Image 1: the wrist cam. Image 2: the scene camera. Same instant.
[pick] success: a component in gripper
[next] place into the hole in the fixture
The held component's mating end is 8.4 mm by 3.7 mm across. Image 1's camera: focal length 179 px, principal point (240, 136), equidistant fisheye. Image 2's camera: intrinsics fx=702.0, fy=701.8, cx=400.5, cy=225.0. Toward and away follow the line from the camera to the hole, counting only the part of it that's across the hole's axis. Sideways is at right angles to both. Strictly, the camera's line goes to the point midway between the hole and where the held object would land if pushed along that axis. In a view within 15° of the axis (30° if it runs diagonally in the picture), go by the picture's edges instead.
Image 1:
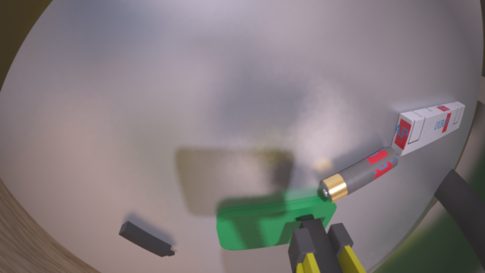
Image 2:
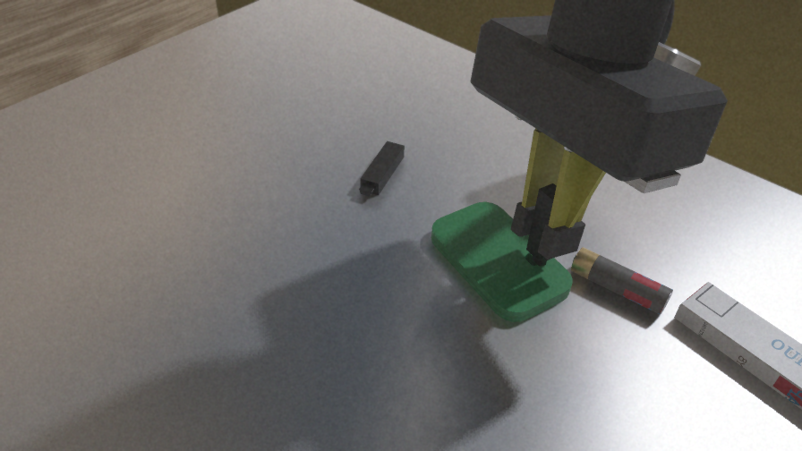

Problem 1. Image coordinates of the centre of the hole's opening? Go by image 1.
(300, 218)
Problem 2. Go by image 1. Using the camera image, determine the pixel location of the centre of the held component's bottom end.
(305, 216)
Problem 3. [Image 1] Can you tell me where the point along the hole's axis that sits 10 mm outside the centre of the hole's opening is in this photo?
(305, 231)
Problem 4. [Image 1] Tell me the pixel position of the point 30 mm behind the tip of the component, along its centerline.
(321, 258)
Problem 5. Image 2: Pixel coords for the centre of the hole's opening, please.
(531, 259)
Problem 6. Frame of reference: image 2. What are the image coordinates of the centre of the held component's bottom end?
(538, 261)
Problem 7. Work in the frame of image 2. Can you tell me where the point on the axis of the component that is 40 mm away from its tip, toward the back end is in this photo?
(551, 203)
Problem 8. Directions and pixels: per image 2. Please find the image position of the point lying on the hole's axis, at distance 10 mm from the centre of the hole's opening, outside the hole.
(534, 246)
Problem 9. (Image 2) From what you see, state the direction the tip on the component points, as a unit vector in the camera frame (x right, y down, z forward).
[-0.04, 0.75, 0.66]
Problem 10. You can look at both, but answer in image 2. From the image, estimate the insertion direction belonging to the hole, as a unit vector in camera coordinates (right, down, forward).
[-0.03, 0.73, 0.69]
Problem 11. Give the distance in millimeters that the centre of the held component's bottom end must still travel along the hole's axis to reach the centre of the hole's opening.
0 mm
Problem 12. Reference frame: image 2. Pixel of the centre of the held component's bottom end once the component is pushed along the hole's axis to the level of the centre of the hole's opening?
(538, 262)
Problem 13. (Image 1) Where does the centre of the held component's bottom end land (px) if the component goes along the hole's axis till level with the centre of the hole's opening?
(305, 216)
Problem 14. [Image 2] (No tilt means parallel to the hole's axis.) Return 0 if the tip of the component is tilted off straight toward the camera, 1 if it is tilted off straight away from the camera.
0
